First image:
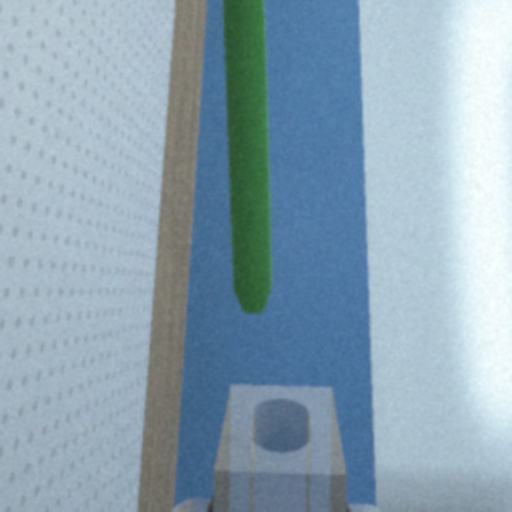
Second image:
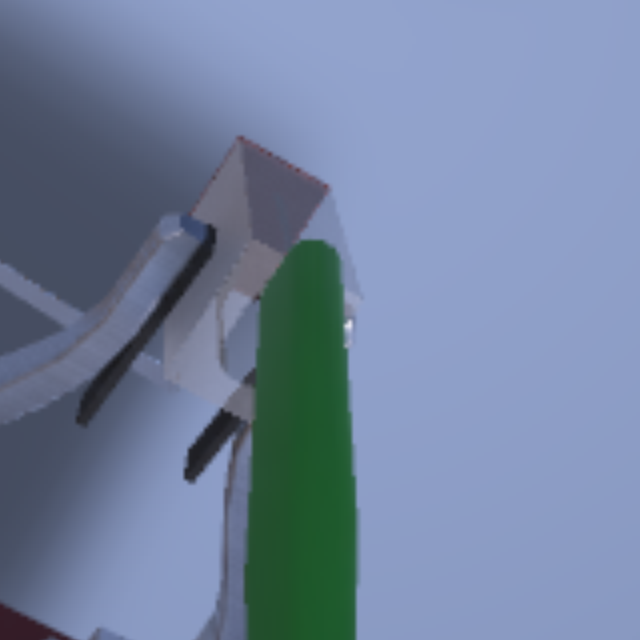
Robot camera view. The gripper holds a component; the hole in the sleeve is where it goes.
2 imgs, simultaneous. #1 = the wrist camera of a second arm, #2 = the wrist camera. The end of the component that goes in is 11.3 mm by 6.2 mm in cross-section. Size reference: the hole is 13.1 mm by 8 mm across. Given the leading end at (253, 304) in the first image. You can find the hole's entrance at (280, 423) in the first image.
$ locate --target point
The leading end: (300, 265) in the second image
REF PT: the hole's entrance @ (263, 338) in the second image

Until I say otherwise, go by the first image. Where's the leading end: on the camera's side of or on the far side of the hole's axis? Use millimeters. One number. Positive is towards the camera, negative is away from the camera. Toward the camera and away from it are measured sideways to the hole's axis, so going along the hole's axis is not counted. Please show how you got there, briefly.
The first image: leading end at (253, 304), hole at (280, 423)
The second image: leading end at (300, 265), hole at (263, 338)
Let g be the gap along the axis, d the offset away from the first image's camera, and s the offset to the right in the first image
s ≈ -4.2 mm
In the first image it looks 16.9 mm out along the axis: 0.87 g + 0.49 d + 0.01 s = 16.9
In the second image it looks -7.2 mm out along the axis: 0.46 g - 0.71 d + 0.53 s = -7.2
Solving: g = 11.4 mm, d = 14.4 mm
Answer: -14.4
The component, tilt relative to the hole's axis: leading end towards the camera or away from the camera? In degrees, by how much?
away, 6 degrees
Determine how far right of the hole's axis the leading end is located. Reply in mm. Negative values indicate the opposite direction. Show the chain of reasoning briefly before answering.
Leading end at (253, 304), hole at (280, 423)
Gap along the axis ≈ 11.4 mm
Pushed straight in, it lands at (252, 373)
Its miss has a component of 28.2 px left
Scale that way ≈ 6.65 px/mm
Offset = 28.2 / 6.65 = 4.2 mm
Answer: -4.2
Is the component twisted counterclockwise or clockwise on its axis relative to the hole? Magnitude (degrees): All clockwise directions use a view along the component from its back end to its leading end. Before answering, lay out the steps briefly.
Across its leading end, its midline runs from (242, 304) to (265, 304)
Matched to the hole, that would run from (242, 304) to (265, 304)
So it's rolled about 0°
Answer: 0 degrees
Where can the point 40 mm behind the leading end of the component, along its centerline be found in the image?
(246, 57)
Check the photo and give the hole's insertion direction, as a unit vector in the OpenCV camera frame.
[-0.01, 1.00, 0.02]
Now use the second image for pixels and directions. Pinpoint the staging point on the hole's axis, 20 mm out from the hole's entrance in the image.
(274, 427)
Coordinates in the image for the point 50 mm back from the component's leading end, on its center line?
(300, 582)
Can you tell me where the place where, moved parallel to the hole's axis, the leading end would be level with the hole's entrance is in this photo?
(292, 225)
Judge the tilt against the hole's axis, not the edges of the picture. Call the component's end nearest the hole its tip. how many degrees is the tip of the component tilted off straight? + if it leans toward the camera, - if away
+3°
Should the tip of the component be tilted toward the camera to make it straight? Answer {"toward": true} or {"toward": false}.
{"toward": false}
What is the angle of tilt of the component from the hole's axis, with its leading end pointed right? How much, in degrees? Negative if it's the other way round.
5
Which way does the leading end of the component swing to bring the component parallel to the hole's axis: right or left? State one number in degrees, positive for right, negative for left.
-5
